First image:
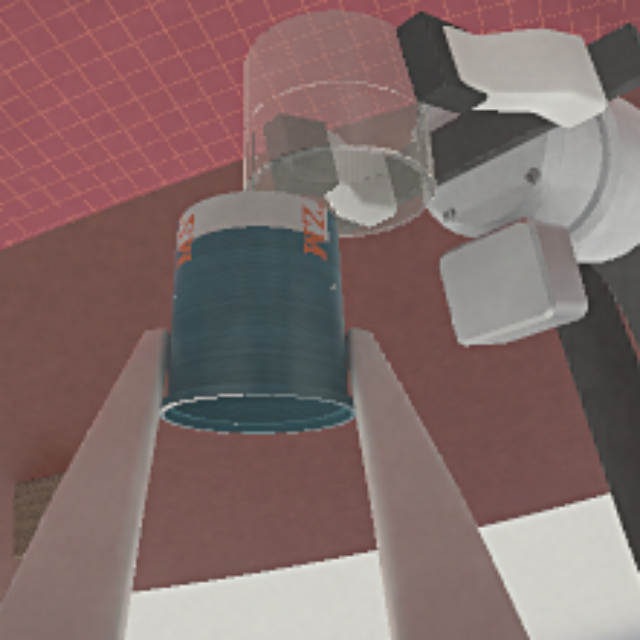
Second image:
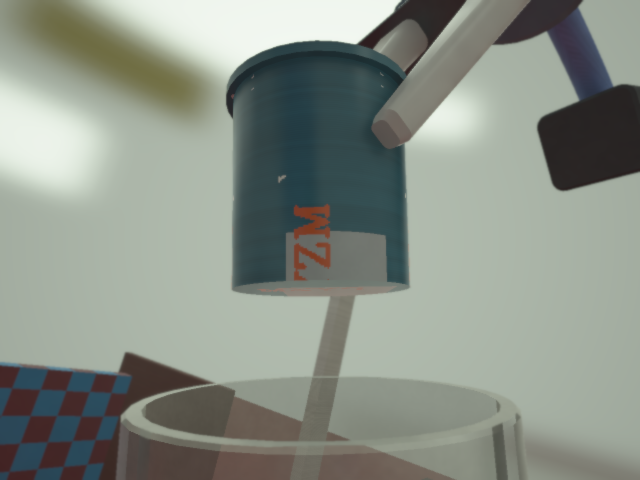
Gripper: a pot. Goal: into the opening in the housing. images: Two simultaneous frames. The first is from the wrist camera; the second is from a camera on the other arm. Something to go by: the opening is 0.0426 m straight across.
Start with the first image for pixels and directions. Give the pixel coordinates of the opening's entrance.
(339, 197)

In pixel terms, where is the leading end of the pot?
(257, 229)

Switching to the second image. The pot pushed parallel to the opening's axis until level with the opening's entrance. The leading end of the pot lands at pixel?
(322, 375)

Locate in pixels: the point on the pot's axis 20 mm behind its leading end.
(319, 192)

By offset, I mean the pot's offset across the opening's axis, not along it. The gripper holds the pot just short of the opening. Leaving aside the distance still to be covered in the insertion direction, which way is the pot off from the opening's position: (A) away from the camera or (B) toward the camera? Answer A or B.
A

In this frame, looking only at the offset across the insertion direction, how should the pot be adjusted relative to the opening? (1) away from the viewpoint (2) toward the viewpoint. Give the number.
2

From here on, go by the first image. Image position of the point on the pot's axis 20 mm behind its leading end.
(257, 318)

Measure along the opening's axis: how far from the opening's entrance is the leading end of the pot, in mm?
16 mm

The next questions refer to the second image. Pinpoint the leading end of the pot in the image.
(320, 289)

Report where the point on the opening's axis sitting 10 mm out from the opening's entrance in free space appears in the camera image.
(320, 317)

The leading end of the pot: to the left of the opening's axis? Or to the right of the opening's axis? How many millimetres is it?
0 mm

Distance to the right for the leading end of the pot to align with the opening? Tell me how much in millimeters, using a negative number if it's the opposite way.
0

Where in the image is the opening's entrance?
(321, 396)

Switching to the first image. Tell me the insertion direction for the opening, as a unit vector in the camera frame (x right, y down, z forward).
[0.00, -0.96, 0.29]

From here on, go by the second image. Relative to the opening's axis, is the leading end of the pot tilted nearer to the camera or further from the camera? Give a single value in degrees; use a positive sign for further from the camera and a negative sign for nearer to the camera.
0.0

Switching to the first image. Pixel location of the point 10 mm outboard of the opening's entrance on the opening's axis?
(341, 234)

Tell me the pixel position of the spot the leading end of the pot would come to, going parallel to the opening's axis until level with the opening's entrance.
(257, 165)
